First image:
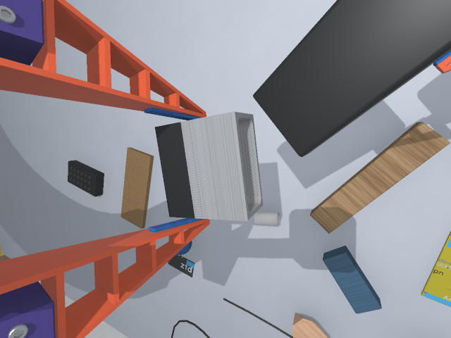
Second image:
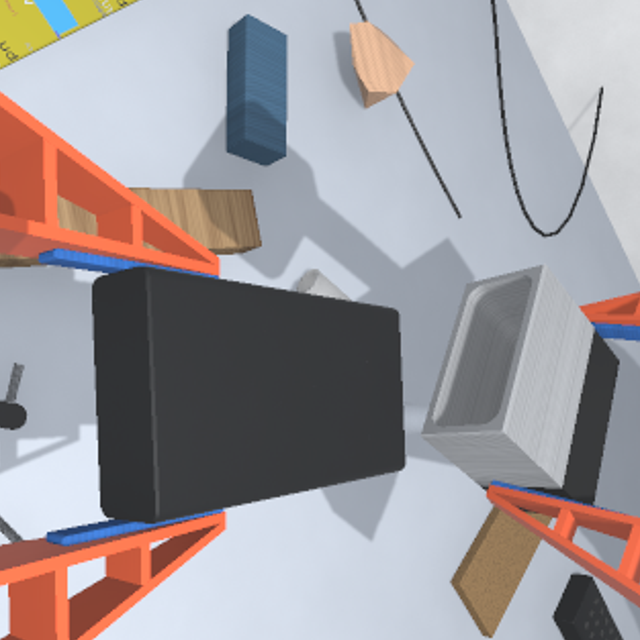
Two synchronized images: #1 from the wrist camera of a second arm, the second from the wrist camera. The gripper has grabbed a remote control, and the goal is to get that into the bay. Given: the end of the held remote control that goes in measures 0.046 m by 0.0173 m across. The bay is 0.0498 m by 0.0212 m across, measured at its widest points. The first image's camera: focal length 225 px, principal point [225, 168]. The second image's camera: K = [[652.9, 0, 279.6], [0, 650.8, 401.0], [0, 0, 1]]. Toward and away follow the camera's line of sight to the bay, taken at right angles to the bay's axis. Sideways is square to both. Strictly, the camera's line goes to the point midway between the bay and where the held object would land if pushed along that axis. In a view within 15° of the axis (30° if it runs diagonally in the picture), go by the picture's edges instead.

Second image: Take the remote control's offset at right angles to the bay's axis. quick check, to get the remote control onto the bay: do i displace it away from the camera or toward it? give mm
toward the camera, 4.3 mm
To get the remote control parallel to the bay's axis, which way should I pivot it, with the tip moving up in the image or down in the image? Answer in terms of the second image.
Down
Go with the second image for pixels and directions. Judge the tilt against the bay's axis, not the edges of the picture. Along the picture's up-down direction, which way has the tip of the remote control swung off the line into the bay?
Upward
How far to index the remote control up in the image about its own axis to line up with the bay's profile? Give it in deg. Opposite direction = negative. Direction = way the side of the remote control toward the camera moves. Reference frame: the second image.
0
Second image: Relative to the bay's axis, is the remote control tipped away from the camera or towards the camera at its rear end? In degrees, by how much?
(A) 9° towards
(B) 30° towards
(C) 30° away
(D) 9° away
B
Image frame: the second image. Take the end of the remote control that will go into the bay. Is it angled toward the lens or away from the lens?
Away from the lens
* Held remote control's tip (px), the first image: [280, 124]
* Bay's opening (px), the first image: [250, 164]
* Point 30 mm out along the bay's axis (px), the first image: [309, 159]
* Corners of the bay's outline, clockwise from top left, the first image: [237, 116], [252, 118], [261, 202], [248, 214]
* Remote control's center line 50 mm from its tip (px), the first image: [361, 51]
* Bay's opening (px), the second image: [482, 349]
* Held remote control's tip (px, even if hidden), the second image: [376, 390]
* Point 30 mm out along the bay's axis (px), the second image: [422, 285]
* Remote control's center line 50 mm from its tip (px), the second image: [261, 393]
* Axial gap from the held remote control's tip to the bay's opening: 13.3 mm
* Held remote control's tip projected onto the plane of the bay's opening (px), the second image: [403, 413]
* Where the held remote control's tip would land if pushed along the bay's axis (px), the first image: [259, 127]
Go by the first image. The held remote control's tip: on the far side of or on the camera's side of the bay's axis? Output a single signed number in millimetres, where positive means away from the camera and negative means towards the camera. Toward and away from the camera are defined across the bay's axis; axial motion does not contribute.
+21.0
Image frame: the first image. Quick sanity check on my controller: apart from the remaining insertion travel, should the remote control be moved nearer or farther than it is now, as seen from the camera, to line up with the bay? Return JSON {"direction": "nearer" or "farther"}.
{"direction": "nearer"}
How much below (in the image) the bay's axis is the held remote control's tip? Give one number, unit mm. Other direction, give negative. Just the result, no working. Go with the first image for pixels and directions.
-20.2
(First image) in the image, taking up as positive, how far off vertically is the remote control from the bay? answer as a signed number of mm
+20.2 mm
